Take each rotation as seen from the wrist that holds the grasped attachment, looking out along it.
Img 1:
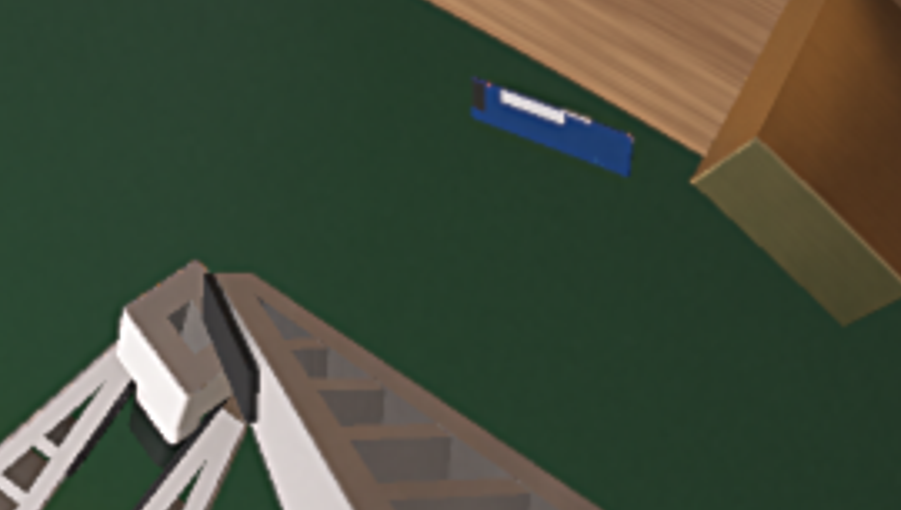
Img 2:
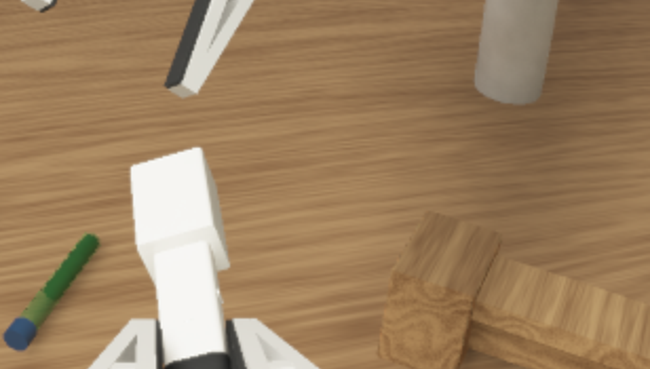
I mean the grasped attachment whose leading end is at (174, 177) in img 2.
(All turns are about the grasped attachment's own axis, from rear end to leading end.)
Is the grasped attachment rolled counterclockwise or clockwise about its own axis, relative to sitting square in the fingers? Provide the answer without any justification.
counterclockwise

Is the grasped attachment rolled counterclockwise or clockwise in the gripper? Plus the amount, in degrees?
counterclockwise, 17.8°
